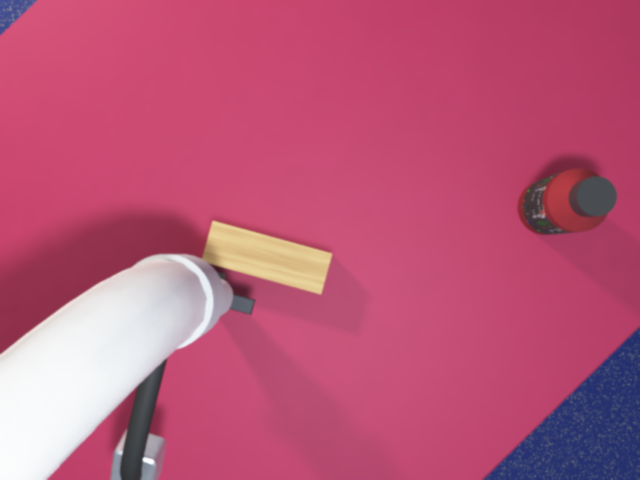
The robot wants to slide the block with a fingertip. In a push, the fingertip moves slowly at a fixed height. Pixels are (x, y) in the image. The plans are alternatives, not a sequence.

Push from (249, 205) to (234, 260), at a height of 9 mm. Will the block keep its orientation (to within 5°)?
No.

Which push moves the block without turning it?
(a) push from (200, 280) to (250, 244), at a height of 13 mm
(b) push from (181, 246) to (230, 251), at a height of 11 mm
(b)

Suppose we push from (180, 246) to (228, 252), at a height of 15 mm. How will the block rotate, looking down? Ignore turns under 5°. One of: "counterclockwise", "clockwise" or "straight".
straight

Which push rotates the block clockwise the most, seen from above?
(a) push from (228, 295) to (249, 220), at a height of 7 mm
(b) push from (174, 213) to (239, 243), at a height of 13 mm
(a)

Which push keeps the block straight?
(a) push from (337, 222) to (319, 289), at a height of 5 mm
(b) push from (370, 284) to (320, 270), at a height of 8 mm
(b)

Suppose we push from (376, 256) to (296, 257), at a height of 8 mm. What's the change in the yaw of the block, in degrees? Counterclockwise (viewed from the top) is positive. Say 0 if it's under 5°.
0
